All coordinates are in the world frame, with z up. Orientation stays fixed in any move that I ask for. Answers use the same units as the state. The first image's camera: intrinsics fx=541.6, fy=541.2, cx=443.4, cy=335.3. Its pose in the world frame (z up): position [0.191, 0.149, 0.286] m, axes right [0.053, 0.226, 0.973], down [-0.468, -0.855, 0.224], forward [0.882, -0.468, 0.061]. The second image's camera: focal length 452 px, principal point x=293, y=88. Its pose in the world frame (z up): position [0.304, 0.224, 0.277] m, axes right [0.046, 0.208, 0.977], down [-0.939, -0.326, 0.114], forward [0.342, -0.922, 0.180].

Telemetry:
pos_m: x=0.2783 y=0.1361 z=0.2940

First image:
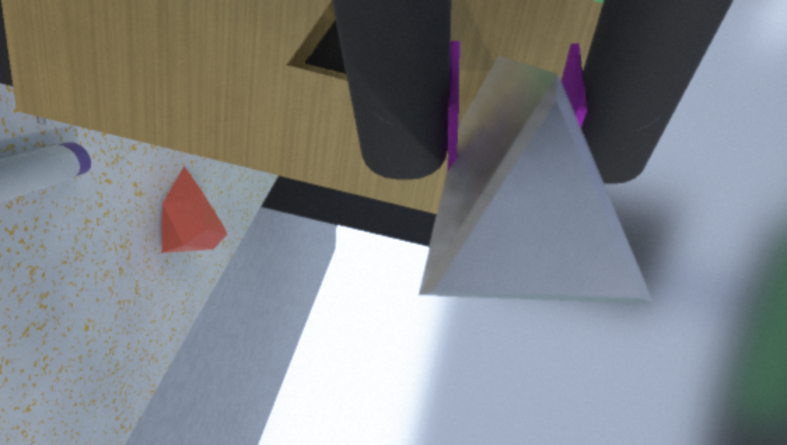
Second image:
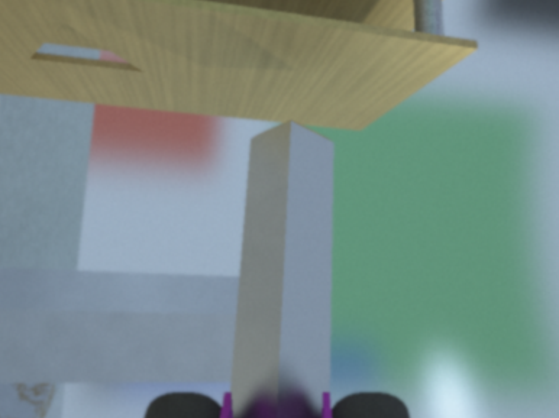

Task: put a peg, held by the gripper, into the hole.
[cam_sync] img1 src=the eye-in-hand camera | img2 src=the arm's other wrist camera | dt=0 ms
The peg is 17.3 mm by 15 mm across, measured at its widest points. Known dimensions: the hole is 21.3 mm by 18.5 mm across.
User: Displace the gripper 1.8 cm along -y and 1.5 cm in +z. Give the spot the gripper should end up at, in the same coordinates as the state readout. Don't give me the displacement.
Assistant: x=0.2783 y=0.1181 z=0.3090
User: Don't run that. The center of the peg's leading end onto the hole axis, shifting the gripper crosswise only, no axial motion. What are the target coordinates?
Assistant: x=0.2783 y=0.1382 z=0.2531
